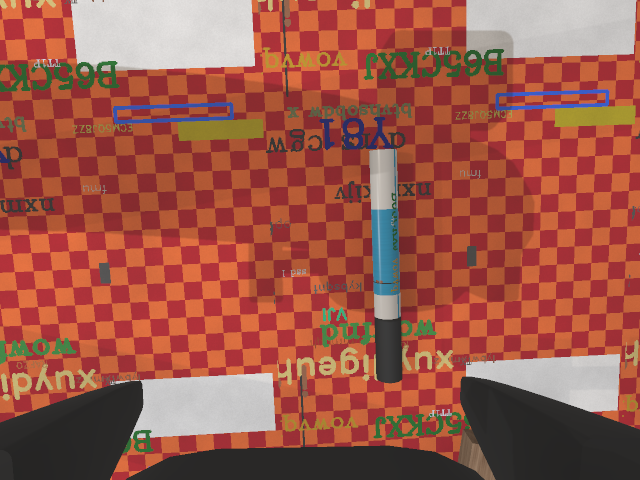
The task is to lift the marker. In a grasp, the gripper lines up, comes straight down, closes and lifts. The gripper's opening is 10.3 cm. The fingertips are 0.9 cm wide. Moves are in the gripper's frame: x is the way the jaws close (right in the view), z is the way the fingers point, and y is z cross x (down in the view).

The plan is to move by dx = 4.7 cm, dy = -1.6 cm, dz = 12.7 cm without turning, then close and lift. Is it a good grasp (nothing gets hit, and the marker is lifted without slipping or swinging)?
Yes

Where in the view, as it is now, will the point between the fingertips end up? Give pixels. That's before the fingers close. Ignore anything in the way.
[379, 269]
